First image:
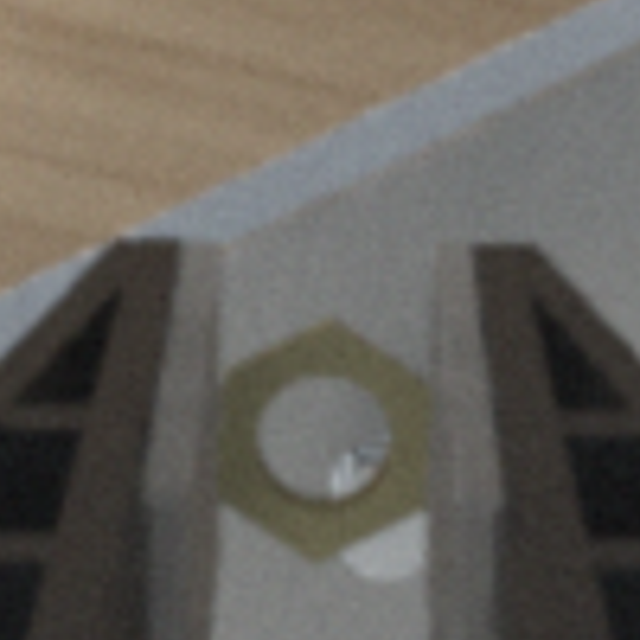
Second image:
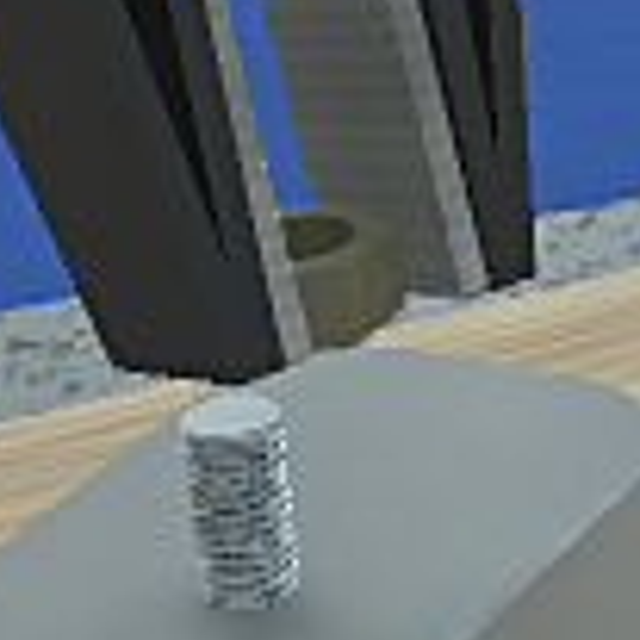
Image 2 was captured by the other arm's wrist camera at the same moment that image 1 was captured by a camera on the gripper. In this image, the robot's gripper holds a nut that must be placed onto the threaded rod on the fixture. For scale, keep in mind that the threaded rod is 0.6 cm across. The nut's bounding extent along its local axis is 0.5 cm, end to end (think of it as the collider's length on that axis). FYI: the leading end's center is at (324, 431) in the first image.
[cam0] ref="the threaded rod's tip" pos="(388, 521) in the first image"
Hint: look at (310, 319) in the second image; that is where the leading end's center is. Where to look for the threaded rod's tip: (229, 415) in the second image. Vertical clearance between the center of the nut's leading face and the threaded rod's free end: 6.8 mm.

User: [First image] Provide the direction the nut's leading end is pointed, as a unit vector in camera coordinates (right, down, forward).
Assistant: [-0.03, -0.01, 1.00]
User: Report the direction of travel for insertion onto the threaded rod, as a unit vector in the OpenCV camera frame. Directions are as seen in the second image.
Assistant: [0.07, 0.96, 0.29]
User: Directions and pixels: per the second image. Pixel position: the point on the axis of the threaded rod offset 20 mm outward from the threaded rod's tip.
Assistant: (193, 97)
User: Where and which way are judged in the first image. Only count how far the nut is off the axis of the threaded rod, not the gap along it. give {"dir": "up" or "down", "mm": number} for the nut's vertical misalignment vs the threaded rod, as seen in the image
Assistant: {"dir": "up", "mm": 5.3}
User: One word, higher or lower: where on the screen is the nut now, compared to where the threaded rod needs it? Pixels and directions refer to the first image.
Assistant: higher
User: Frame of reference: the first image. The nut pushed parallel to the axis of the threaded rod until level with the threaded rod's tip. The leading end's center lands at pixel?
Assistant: (325, 415)
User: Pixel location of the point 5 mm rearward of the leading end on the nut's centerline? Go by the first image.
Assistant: (323, 444)
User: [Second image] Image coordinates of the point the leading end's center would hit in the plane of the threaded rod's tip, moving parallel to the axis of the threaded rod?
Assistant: (322, 426)
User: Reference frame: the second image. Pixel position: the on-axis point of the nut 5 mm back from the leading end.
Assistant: (301, 239)
